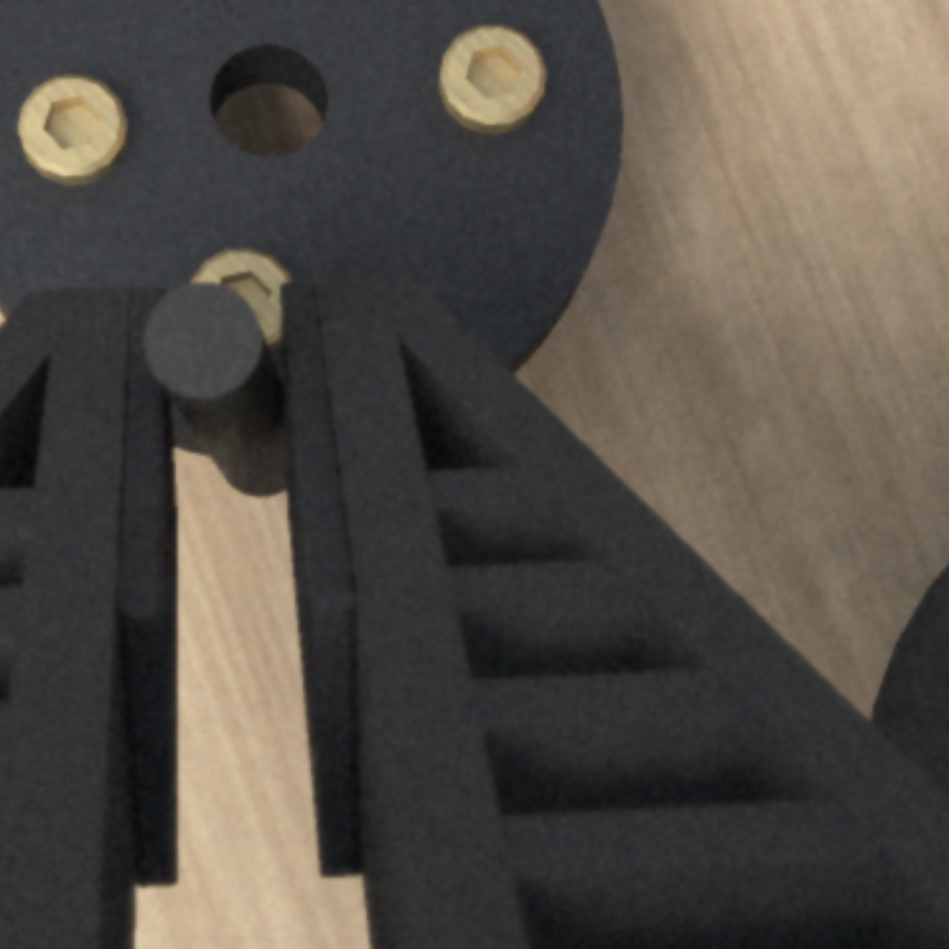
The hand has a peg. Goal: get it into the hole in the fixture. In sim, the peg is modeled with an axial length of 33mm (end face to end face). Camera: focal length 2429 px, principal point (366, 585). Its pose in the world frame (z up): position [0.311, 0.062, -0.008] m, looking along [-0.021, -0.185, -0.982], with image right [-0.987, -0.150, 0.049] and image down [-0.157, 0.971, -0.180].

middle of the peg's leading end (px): (261, 453)
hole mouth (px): (269, 100)
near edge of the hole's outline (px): (267, 156)
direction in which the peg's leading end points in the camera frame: [0.03, 0.09, 1.00]
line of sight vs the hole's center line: 21.7°
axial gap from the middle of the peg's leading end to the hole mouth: 2.0 mm
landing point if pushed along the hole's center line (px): (261, 461)
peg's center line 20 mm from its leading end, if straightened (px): (264, 356)

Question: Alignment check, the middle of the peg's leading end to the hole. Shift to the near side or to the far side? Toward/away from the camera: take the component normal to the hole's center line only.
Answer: far side

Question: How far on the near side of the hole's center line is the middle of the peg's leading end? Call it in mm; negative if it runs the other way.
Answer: 21.7

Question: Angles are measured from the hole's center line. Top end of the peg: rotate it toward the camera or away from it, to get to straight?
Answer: Away

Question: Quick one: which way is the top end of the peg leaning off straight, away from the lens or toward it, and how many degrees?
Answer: Toward the lens, 5.3°

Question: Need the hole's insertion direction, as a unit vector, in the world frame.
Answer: [0.00, 0.00, -1.00]

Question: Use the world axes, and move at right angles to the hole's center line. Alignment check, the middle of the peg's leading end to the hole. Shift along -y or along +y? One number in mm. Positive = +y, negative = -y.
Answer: -21.5

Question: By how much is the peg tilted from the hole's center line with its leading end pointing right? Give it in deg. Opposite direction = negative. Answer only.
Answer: 4.6

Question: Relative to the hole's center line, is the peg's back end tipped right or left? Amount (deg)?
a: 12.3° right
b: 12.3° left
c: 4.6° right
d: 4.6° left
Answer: d

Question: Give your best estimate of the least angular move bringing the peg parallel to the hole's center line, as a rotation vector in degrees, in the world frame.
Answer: [6, -4, 0]
